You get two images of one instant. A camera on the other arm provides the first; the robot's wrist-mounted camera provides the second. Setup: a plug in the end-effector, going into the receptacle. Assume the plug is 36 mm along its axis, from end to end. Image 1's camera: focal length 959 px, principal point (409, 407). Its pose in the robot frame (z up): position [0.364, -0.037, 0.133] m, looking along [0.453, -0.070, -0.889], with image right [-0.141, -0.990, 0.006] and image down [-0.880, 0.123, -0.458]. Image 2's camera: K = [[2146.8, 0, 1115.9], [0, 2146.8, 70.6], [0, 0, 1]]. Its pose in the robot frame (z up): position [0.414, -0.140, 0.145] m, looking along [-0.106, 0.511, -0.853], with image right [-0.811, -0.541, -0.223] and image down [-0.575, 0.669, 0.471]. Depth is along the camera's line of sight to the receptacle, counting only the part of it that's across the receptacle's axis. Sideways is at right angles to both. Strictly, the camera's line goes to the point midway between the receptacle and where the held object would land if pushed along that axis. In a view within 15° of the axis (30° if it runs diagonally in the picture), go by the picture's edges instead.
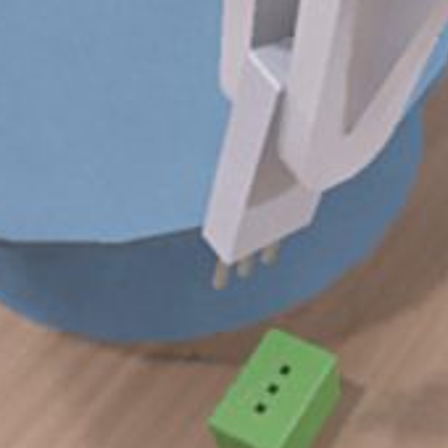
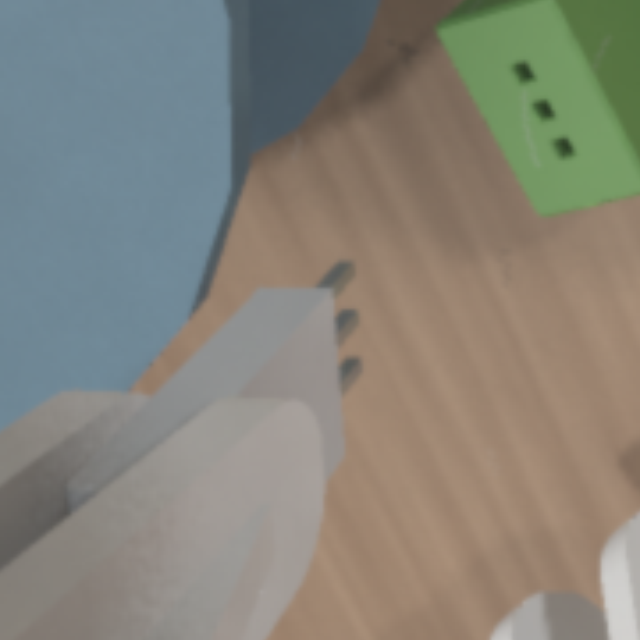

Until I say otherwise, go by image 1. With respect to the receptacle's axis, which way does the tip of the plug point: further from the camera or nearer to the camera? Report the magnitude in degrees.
Further, 7 deg
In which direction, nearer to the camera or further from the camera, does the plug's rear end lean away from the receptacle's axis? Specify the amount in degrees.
Nearer, 7 deg
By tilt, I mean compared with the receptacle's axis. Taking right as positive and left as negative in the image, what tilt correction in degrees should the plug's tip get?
17°
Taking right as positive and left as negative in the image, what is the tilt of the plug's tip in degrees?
-17°
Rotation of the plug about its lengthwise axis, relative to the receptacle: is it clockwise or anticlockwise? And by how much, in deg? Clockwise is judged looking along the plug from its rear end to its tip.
Clockwise, 22 deg
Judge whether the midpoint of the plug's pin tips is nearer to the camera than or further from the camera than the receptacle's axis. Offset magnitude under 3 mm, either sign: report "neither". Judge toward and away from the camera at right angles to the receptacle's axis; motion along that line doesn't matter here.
neither
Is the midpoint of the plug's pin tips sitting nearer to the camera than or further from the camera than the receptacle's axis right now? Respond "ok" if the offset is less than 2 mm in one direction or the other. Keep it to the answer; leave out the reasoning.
ok
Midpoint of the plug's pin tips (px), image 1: (242, 272)
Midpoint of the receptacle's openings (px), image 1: (272, 388)
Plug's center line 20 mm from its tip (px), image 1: (277, 165)
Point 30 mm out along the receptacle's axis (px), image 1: (241, 265)
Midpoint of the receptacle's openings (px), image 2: (542, 111)
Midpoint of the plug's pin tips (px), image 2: (350, 316)
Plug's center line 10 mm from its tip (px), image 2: (298, 378)
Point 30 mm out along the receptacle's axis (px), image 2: (340, 329)
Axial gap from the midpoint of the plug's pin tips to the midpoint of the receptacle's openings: 28.6 mm
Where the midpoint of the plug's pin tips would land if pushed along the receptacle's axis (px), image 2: (541, 110)
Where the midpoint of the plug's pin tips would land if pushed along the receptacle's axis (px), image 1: (272, 387)
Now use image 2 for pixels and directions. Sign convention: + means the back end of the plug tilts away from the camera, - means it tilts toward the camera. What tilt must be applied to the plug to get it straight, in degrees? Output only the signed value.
+18
